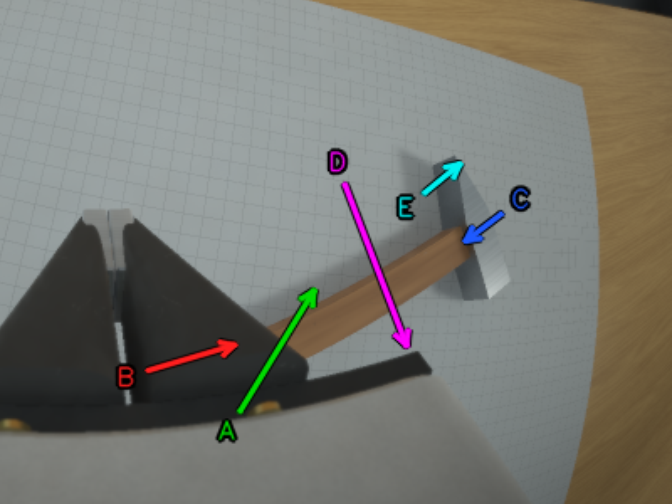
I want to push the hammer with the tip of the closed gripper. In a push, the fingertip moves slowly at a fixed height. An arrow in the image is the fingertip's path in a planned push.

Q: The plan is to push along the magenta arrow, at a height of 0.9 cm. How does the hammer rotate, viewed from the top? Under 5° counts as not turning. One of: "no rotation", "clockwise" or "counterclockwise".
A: counterclockwise
